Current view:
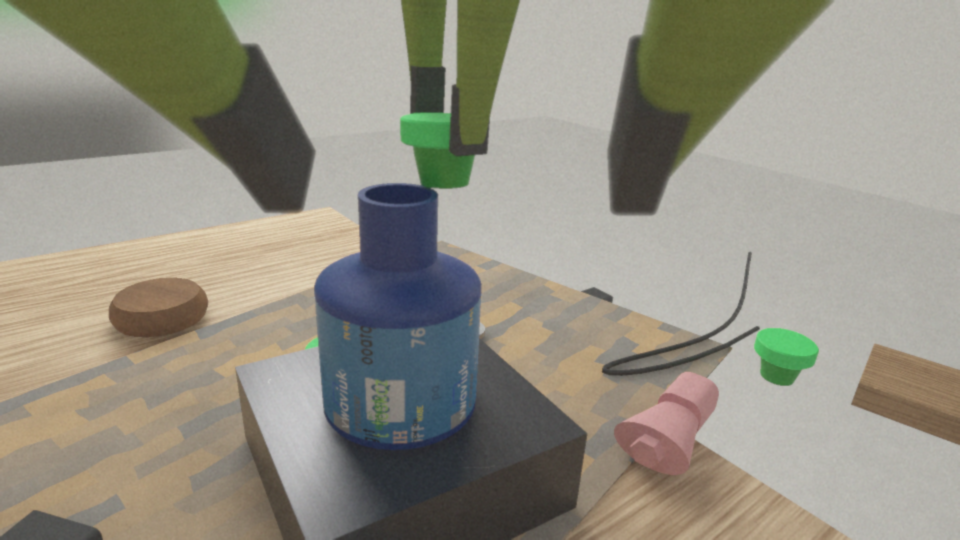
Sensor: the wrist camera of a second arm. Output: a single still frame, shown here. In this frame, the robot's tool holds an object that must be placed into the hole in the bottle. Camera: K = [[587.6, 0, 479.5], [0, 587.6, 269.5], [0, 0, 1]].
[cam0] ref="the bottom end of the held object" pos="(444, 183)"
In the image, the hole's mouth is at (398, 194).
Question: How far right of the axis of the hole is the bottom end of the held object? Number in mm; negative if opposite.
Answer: 21.4

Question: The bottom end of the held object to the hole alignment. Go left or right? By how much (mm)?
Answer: Left, 21.4 mm

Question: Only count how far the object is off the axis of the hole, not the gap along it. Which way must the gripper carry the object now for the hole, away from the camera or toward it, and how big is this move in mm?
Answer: Toward the camera, 14.5 mm.

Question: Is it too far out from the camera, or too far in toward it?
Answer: Too far out from the camera, 14.5 mm.

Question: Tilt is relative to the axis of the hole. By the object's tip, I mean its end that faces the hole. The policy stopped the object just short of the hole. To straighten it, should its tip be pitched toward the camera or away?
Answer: Its tip should be pitched away from the camera.

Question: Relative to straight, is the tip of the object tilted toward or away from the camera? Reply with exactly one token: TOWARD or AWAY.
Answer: TOWARD

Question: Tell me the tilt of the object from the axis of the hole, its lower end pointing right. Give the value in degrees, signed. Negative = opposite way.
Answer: 1.1

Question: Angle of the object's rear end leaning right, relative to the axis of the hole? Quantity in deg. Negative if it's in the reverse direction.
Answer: -1.1

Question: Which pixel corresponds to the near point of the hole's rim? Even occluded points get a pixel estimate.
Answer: (397, 204)

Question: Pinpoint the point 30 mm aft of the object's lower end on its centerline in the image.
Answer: (444, 119)

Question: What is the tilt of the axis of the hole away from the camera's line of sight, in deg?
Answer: 73.0°

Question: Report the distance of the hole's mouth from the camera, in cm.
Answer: 27.1 cm

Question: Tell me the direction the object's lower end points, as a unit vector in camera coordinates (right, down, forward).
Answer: [-0.02, 0.94, 0.35]

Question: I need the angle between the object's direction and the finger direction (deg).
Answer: 7.2°

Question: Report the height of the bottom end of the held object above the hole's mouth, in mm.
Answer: 1.2 mm

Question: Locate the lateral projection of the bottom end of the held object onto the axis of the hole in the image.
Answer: (398, 191)

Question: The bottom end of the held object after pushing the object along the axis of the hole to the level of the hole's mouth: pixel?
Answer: (444, 185)
